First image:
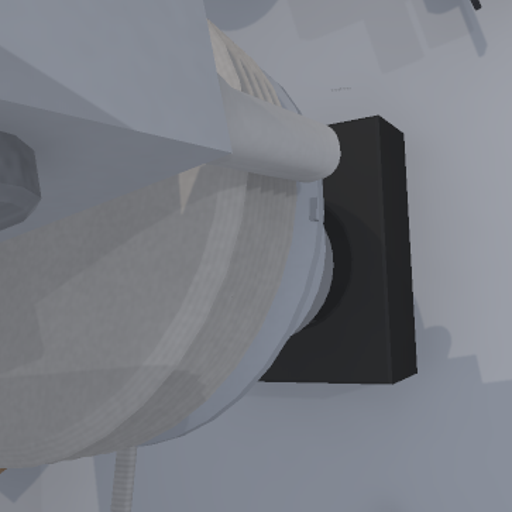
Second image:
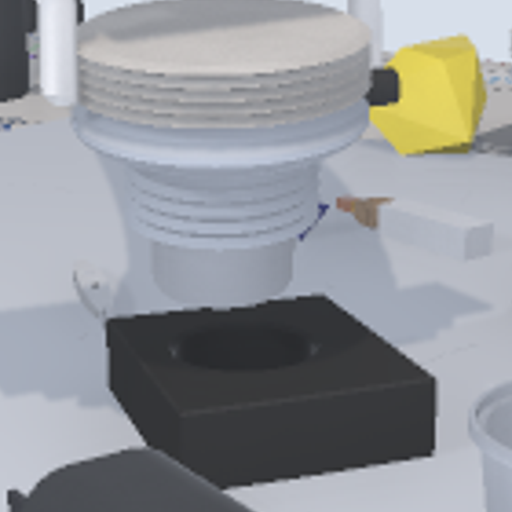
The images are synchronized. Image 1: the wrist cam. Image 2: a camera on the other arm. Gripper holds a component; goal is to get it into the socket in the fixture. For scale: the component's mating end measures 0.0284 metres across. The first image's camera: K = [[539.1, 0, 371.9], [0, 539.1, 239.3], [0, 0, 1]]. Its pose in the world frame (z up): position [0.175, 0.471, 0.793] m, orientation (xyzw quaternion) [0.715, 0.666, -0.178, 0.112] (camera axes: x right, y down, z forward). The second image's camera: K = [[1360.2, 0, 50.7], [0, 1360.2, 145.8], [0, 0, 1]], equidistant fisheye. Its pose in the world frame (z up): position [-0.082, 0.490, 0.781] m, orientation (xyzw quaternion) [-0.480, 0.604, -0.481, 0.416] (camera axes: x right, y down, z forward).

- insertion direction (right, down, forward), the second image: [0.04, 0.98, 0.19]
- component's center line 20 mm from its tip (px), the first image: (209, 252)
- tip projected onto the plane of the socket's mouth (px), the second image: (223, 343)
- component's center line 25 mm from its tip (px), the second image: (221, 162)
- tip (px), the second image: (222, 279)
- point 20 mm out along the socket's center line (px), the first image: (238, 258)
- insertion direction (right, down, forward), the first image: [0.40, 0.08, 0.91]
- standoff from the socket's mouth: 13.7 mm
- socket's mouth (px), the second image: (244, 344)
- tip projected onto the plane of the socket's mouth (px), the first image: (307, 272)

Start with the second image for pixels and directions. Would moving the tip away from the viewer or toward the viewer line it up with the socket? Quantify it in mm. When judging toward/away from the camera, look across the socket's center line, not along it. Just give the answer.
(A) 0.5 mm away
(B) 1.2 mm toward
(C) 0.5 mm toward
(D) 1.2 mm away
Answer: B

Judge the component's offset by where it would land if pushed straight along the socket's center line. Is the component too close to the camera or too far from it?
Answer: Too far
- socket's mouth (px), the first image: (293, 262)

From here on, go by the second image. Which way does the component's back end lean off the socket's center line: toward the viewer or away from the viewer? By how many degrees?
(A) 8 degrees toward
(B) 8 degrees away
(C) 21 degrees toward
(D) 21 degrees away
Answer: A

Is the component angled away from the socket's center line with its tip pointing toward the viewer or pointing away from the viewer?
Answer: away
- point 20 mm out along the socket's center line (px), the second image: (244, 250)

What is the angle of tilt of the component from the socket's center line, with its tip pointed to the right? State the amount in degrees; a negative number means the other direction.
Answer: 0

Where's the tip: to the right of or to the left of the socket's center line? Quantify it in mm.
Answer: 4.3 mm left

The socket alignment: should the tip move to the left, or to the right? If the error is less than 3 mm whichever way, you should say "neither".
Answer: right
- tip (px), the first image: (272, 271)
